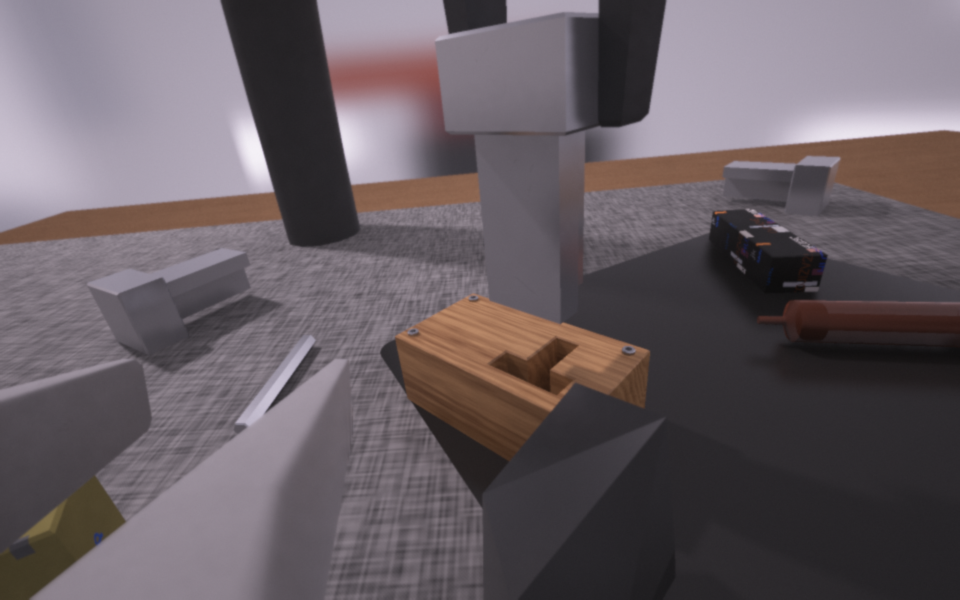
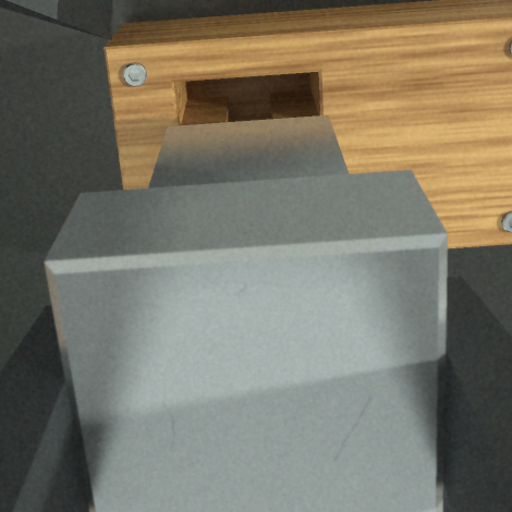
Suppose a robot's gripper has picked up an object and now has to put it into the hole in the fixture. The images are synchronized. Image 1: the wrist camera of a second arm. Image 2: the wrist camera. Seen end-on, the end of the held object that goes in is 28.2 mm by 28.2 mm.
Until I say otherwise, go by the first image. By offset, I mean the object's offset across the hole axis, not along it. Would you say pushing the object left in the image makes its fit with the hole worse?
No
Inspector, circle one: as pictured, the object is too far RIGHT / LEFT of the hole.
Right
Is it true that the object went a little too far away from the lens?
Yes
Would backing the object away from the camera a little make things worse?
Yes
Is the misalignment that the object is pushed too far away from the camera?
Yes
